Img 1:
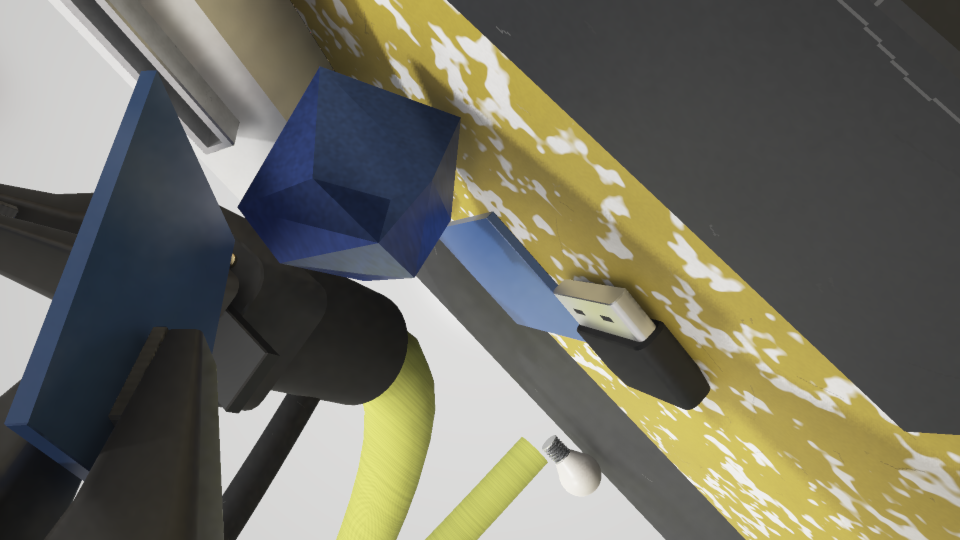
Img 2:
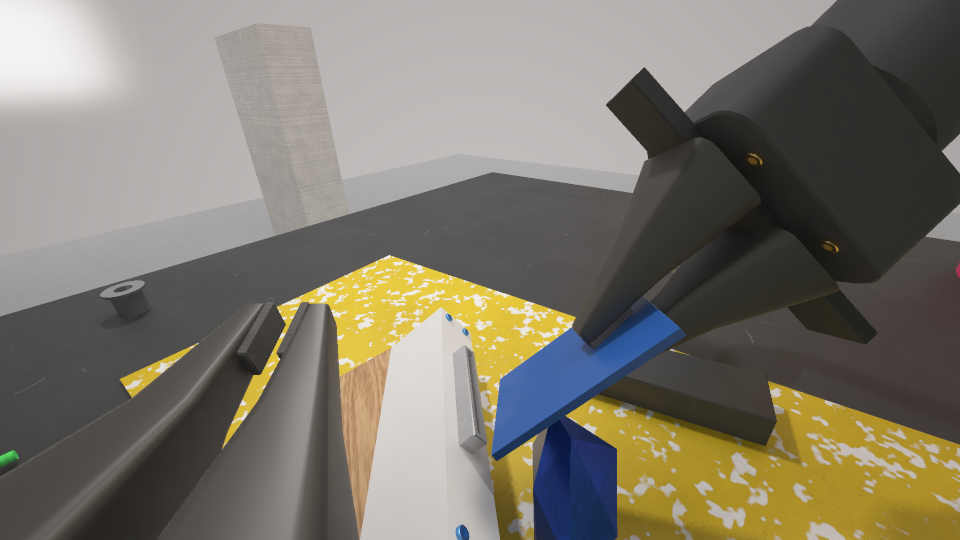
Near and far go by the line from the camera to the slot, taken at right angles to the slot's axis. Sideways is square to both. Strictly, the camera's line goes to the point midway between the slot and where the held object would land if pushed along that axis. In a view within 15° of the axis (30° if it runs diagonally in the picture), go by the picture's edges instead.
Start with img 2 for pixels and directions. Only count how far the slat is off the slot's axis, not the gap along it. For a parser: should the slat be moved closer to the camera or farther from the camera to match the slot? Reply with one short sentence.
It should be moved farther from the camera.
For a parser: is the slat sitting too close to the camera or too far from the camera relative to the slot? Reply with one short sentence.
It is too close to the camera.
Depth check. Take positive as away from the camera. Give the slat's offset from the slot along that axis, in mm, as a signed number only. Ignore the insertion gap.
-16.3
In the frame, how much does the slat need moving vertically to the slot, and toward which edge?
13.5 mm, toward the top edge
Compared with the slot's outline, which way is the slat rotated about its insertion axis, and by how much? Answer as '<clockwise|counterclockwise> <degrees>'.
clockwise 19
